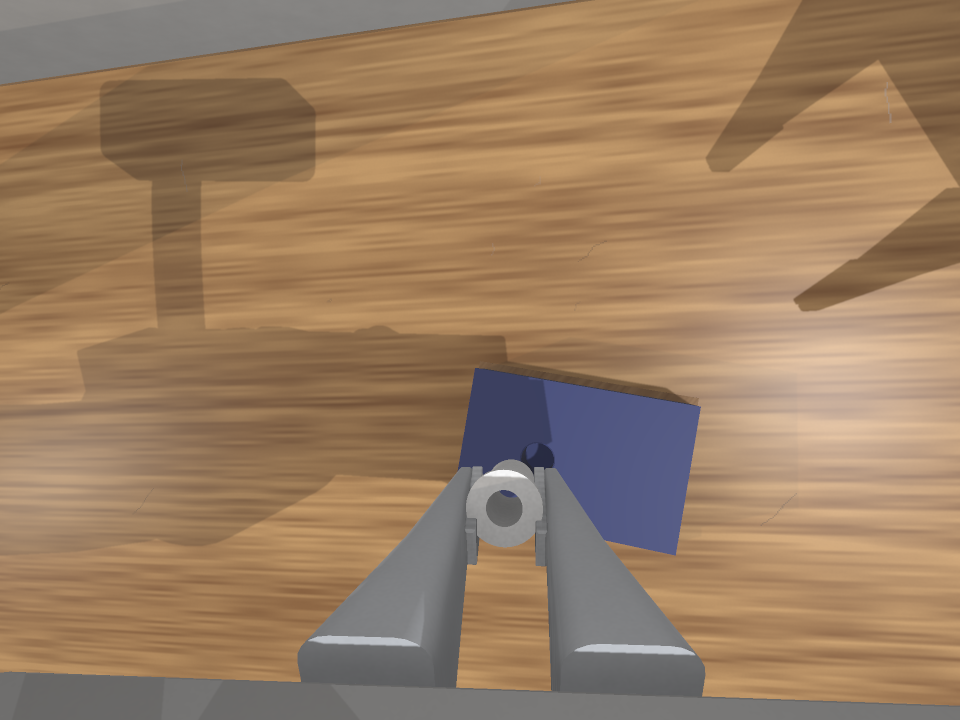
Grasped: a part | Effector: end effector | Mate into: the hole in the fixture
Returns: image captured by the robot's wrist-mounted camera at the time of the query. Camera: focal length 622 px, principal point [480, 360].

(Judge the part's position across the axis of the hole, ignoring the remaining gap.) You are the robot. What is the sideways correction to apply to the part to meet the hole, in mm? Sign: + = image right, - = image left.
-0.7 mm
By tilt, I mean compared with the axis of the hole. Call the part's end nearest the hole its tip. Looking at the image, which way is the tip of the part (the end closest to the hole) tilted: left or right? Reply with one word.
left
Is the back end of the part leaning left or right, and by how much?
Right, 4.3°
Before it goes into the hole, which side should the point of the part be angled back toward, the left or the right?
It should be angled back toward the right.
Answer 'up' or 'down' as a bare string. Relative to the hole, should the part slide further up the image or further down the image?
down
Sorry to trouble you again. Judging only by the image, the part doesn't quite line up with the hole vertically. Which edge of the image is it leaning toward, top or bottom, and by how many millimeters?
Top, 5.4 mm
